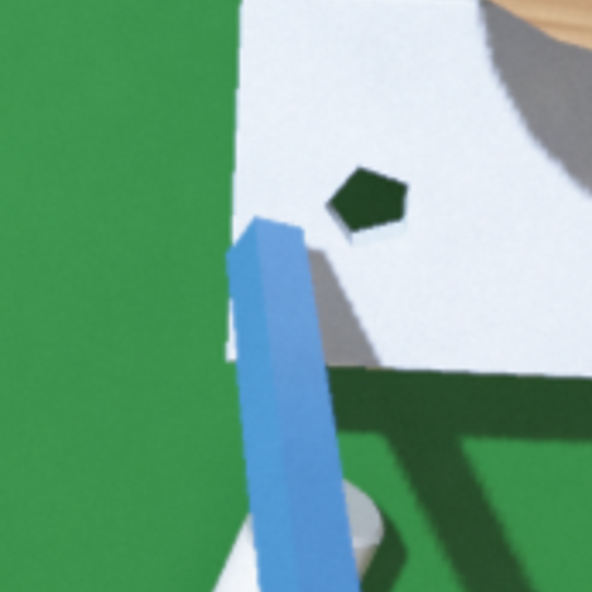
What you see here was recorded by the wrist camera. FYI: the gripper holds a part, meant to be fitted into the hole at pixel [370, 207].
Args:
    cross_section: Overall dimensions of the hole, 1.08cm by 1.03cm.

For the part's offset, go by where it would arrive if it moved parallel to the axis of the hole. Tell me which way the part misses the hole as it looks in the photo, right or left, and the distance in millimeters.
Left, 12.2 millimeters
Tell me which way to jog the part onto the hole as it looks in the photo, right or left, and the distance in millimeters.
Right, 12.2 millimeters
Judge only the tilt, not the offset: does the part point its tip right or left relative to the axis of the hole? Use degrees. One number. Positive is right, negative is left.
-3
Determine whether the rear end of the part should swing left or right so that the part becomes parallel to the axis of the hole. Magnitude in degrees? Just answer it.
3° left
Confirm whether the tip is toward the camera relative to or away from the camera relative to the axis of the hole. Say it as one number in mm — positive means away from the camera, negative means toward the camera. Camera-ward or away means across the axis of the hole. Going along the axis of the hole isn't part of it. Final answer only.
+1.9
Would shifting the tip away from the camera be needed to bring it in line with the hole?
no
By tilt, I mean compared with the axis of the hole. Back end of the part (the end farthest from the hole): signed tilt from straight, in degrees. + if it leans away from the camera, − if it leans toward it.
4°
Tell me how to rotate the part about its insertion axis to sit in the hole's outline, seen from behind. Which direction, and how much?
Clockwise, 5 degrees
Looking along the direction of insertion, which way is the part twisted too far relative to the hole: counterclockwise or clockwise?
counterclockwise
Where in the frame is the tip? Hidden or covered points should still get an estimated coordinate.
x=269, y=251
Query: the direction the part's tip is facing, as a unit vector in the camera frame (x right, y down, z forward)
[-0.09, -0.59, 0.80]
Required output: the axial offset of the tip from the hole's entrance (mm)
7.3
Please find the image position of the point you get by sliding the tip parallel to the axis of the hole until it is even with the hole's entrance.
x=269, y=226
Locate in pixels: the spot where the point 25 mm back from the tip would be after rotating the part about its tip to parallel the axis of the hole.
x=268, y=348
